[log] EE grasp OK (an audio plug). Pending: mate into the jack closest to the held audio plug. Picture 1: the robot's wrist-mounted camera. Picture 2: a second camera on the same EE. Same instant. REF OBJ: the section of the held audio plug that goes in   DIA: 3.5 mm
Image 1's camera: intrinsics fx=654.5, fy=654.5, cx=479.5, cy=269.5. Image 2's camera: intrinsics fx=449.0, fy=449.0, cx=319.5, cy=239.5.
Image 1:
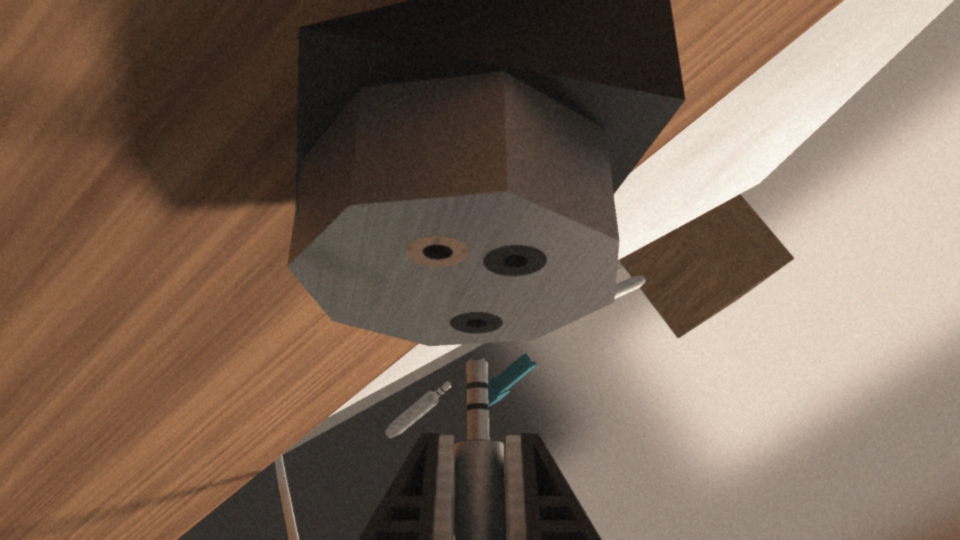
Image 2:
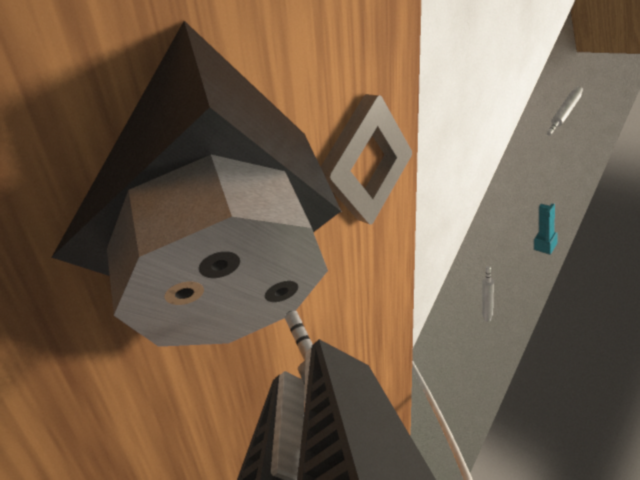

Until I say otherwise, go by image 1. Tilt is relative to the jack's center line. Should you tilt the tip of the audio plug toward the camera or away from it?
away
